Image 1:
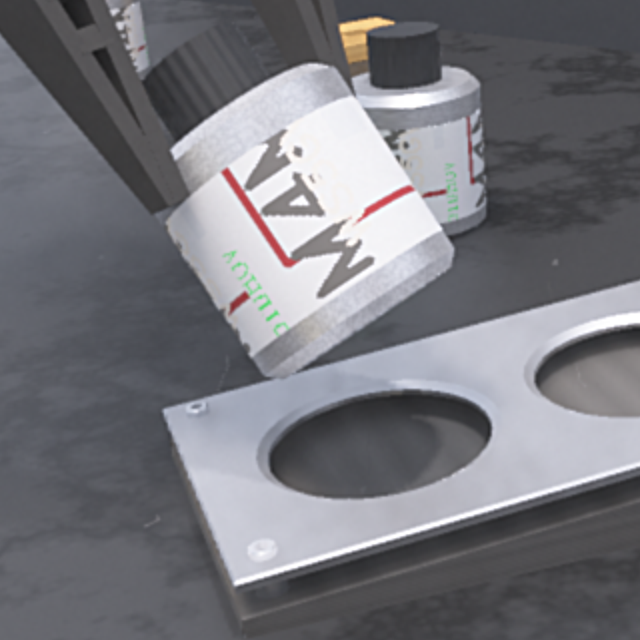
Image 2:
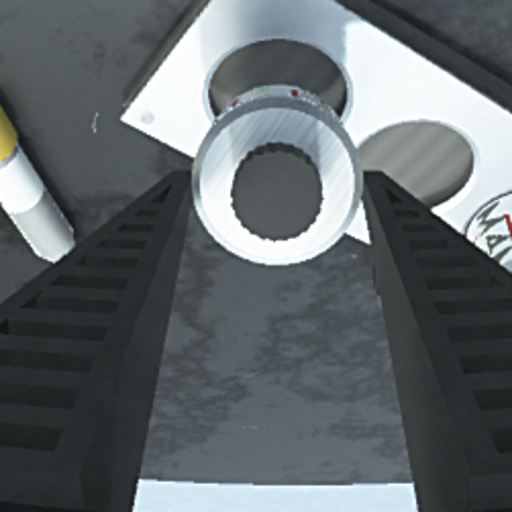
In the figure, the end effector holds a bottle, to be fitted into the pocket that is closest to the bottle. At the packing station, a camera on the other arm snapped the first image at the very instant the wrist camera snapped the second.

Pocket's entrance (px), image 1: (378, 435)
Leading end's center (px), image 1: (366, 323)
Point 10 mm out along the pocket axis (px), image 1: (368, 380)
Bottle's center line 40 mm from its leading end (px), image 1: (218, 101)
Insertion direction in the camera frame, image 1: [0.16, 0.86, 0.49]
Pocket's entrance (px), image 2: (278, 99)
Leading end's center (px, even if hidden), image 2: (277, 155)
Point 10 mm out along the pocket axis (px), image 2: (278, 123)
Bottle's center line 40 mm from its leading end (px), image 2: (277, 188)
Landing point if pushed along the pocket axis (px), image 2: (277, 104)
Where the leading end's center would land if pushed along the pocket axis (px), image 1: (386, 437)
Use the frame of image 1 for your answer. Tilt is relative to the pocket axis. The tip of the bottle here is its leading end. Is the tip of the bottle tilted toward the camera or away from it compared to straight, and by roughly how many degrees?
Toward the camera, 23°
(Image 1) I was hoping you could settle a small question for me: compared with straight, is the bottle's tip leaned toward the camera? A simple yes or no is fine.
Yes
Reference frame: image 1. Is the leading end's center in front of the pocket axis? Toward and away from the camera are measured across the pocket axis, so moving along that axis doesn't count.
Yes
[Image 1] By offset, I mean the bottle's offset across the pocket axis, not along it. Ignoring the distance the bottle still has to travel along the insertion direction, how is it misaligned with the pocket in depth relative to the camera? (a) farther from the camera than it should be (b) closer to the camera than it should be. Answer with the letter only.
b
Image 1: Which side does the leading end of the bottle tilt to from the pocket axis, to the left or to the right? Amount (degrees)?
Right, 24°
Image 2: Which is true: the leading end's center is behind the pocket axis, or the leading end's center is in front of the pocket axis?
Behind
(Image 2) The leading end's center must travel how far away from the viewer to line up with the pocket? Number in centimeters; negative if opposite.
-0.16
